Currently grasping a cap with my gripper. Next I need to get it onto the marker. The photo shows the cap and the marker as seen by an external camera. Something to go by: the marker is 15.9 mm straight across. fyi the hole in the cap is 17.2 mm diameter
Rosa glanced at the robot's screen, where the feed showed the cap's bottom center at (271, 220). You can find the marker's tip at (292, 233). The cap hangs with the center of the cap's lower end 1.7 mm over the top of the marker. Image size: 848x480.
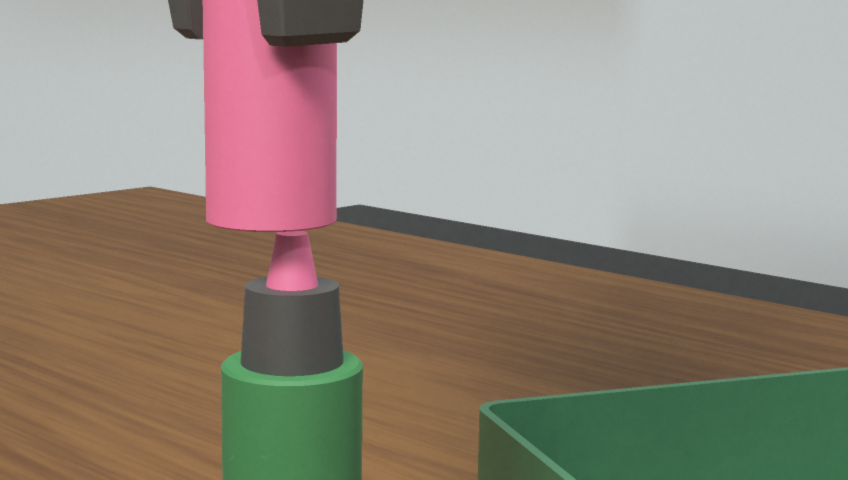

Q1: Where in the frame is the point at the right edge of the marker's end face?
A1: (307, 232)
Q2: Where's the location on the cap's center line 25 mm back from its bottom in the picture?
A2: (270, 55)
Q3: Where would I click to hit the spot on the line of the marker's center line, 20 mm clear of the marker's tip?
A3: (291, 101)
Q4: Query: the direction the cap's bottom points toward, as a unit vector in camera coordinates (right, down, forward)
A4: [-0.02, 0.98, 0.18]
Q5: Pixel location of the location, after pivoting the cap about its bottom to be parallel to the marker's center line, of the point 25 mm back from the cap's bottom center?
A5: (270, 55)
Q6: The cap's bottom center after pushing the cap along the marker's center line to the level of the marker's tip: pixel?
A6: (271, 231)
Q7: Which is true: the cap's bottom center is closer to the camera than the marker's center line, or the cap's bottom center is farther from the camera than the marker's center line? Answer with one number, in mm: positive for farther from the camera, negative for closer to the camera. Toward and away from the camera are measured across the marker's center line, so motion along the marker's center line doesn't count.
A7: 0.9
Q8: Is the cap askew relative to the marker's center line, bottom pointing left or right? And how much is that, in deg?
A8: 0°
